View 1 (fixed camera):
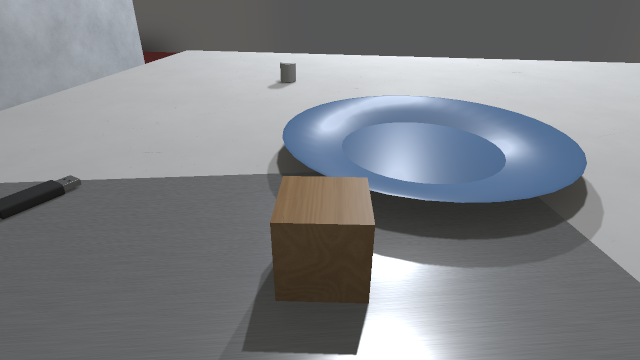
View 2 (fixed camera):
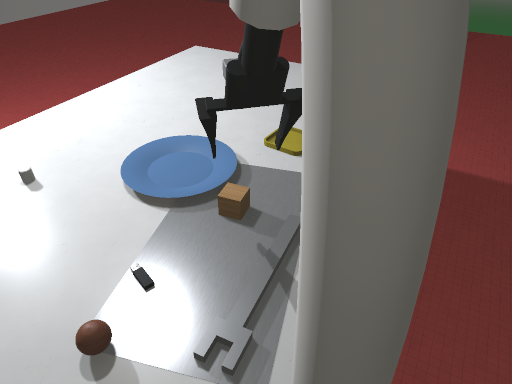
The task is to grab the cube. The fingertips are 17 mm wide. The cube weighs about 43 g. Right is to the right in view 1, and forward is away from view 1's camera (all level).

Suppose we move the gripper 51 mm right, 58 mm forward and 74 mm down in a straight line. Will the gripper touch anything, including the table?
No.
